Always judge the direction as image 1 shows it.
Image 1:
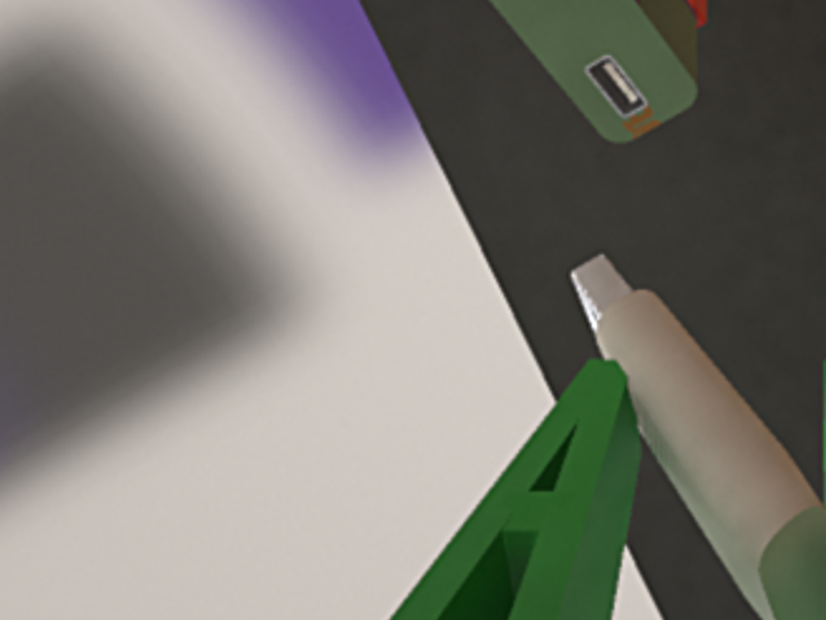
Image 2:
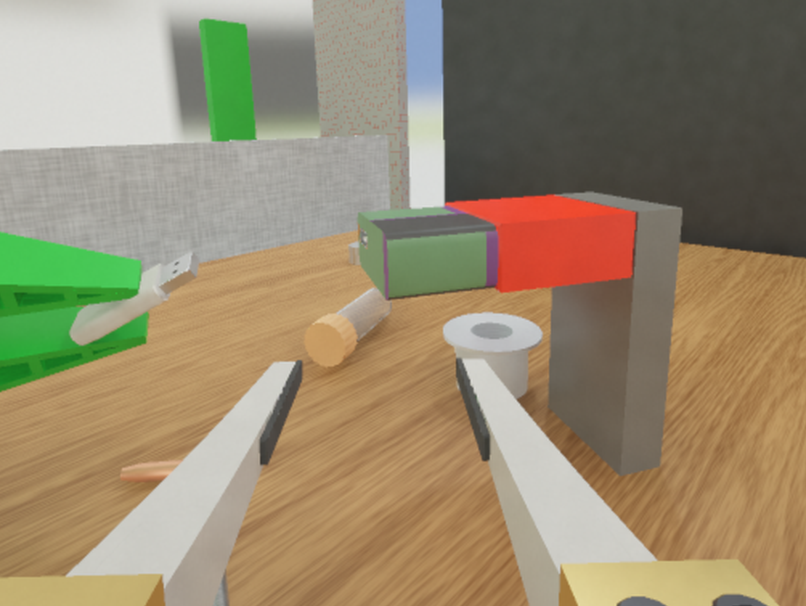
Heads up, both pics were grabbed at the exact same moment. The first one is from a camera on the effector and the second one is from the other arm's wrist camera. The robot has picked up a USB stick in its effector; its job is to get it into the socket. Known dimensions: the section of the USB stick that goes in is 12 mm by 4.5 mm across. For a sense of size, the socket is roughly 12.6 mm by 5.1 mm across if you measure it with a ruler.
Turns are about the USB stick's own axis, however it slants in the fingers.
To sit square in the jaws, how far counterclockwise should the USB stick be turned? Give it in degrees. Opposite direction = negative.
-14

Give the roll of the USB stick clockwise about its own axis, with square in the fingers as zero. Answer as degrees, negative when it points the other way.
-14
